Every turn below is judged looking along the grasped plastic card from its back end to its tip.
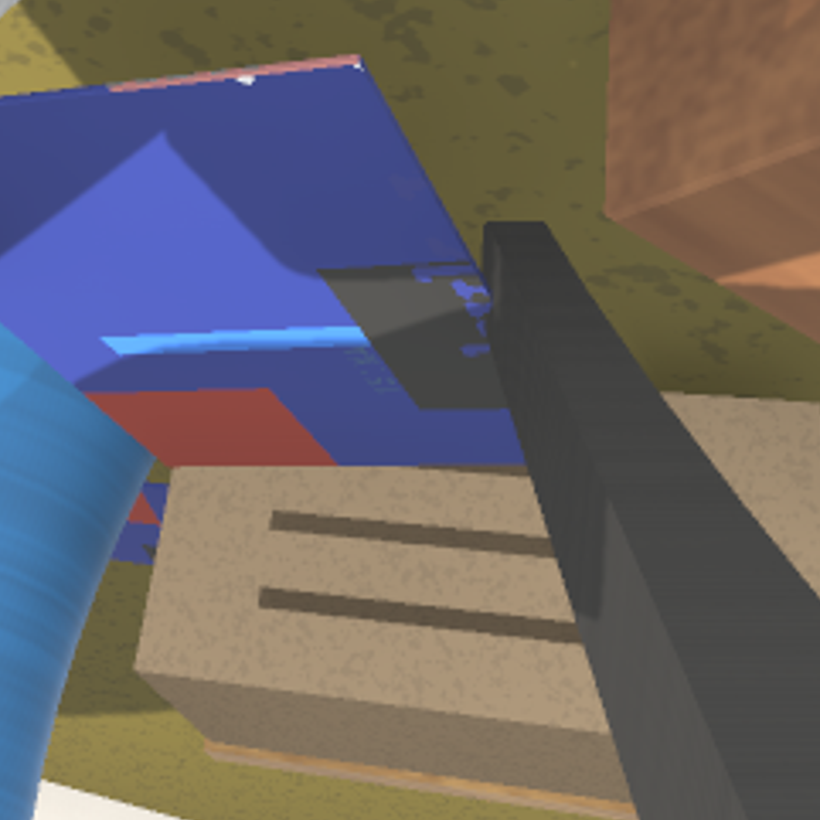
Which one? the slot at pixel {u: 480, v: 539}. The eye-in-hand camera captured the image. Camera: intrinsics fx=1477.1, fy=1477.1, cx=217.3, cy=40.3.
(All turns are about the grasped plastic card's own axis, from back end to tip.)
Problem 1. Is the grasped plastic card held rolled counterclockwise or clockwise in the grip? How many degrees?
8° clockwise

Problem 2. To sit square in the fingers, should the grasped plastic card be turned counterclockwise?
yes
